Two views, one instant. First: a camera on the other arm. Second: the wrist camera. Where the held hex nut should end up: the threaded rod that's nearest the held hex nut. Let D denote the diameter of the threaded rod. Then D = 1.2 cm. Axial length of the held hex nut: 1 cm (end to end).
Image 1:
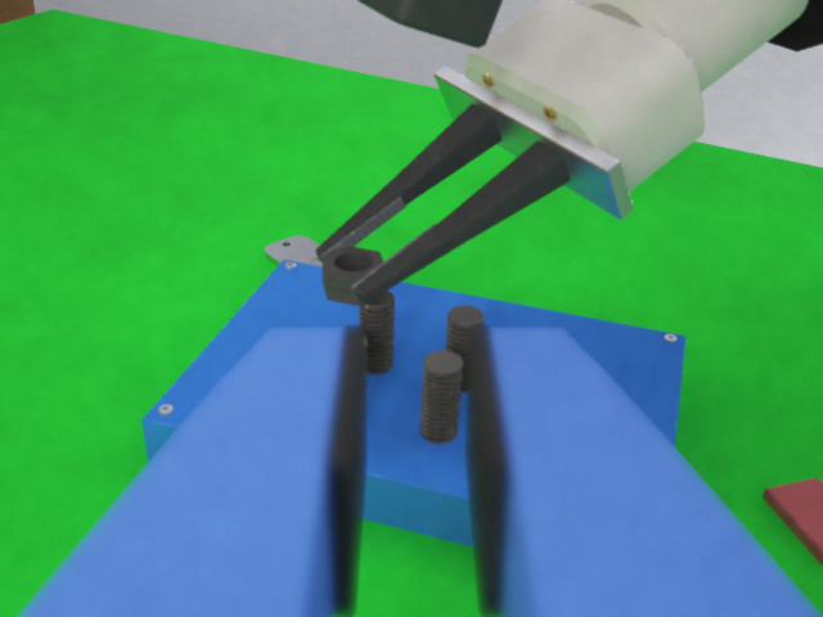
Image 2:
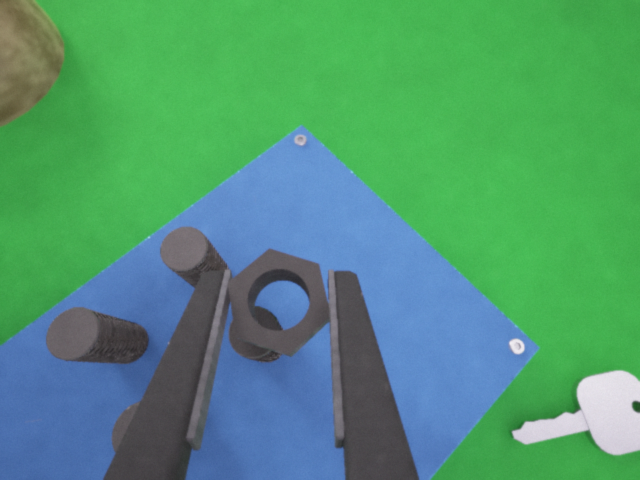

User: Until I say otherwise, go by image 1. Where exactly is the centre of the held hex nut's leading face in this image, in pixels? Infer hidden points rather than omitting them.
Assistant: (353, 289)

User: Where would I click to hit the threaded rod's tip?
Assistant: (377, 296)

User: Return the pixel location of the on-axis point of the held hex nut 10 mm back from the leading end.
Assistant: (353, 262)

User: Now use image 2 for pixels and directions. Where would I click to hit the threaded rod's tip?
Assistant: (253, 331)

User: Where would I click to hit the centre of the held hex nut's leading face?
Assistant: (282, 307)

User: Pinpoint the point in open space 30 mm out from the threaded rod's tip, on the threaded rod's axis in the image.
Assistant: (225, 309)

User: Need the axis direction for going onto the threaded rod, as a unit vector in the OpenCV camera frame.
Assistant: [-0.03, 0.35, 0.94]

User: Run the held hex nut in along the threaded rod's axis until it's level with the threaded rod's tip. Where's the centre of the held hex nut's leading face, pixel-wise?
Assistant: (282, 308)

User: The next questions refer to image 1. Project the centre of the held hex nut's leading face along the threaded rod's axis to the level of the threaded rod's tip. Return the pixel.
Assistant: (353, 291)

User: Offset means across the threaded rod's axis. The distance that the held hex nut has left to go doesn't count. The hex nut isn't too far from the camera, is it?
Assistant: Yes, it is.

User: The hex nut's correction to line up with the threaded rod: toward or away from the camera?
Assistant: Toward

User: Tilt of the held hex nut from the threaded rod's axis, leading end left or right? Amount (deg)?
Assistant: 0 deg

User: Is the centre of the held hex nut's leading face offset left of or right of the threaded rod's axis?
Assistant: Left

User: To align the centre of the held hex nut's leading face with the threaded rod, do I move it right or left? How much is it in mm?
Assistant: Right, 7.6 mm

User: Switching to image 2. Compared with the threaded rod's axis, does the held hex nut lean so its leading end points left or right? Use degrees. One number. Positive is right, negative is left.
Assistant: 0

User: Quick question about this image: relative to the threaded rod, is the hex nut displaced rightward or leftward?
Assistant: It's displaced rightward.

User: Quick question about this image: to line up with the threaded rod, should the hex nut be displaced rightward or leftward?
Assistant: It should be displaced leftward.
